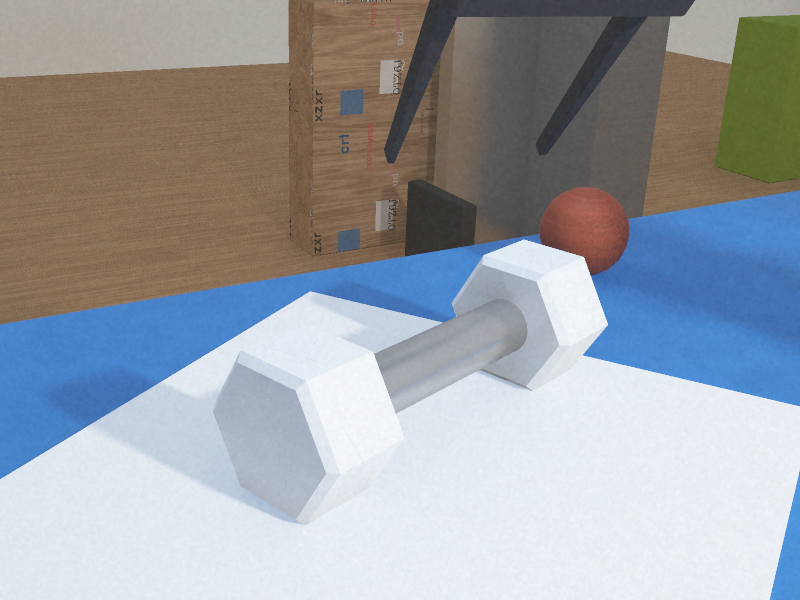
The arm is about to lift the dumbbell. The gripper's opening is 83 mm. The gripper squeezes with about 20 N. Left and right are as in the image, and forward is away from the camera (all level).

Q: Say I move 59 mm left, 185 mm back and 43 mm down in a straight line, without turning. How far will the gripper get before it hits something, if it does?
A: About 105 mm
